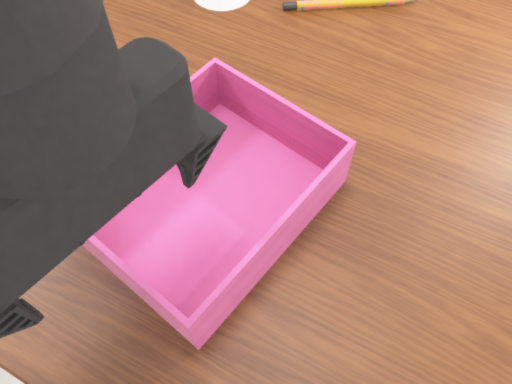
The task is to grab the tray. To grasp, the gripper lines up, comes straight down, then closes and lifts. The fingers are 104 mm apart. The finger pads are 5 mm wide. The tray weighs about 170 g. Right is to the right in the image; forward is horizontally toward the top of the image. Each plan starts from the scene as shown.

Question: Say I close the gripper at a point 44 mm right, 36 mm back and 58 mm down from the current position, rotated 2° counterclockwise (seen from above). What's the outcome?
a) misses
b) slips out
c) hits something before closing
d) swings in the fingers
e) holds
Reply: c

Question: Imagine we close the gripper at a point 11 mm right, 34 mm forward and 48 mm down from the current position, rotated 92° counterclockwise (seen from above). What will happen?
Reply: A finger hits the tray on the way in.
